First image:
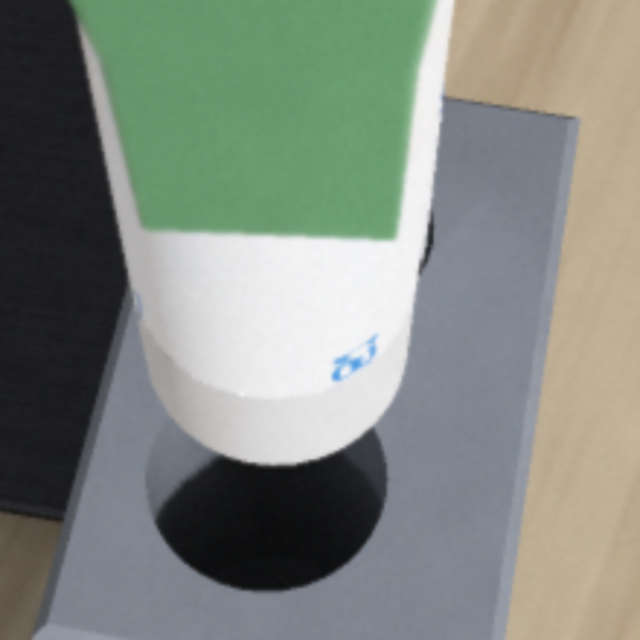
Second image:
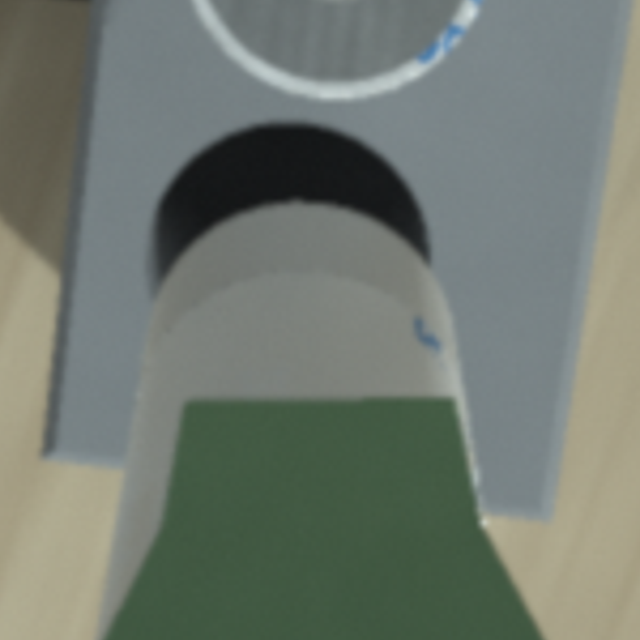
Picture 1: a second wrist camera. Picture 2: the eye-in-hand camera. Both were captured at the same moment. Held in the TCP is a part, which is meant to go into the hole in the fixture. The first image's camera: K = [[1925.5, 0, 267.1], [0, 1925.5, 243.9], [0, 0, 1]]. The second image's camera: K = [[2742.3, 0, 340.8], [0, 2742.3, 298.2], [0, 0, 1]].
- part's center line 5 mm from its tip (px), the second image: x=300, y=377
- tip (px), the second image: x=301, y=349
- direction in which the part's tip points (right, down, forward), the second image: [-0.01, -0.31, 0.95]
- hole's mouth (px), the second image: x=288, y=262
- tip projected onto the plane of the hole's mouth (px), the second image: x=302, y=262
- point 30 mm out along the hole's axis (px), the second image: x=283, y=374
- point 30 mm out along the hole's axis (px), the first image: x=260, y=300
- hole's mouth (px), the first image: x=266, y=476
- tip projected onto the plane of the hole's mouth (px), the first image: x=278, y=477
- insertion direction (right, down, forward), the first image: [0.01, 0.50, 0.87]

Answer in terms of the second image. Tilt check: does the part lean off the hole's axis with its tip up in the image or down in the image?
up
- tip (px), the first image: x=276, y=341
